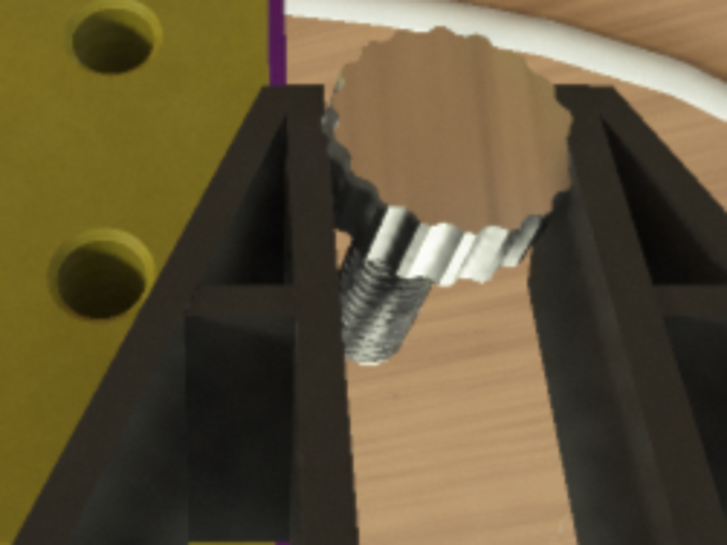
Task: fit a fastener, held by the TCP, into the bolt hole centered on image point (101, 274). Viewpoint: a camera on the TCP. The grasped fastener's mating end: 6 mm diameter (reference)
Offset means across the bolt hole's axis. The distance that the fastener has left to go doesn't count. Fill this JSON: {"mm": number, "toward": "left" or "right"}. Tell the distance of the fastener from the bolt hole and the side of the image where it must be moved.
{"mm": 17.8, "toward": "left"}
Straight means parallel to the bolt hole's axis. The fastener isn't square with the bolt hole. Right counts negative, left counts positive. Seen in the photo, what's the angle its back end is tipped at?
-10.0°
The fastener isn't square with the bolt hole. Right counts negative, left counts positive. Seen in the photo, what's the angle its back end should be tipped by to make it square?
10.0°
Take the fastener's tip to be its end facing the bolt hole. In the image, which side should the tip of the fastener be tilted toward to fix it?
Right
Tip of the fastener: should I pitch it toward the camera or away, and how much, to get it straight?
Away, 1.9°
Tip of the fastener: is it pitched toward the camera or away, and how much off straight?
Toward, 1.9°
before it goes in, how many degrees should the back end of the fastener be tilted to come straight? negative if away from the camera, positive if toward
+1.9°
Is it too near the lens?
Yes
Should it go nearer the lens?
No
